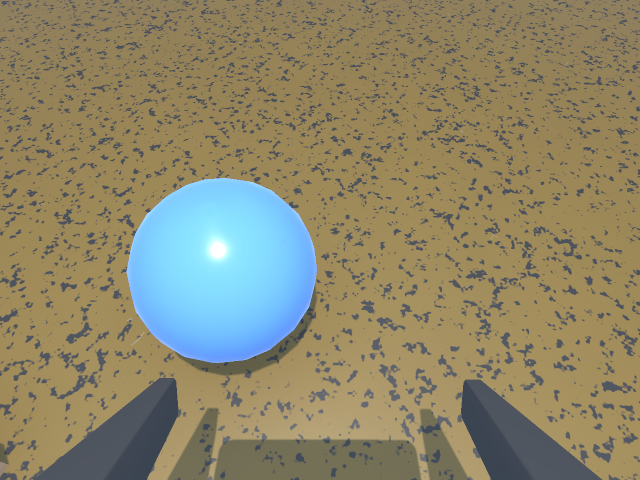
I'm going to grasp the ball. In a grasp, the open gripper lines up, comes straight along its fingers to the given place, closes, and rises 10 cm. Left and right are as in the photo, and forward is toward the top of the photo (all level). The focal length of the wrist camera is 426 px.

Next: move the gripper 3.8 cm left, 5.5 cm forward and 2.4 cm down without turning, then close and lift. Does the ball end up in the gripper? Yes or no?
Yes
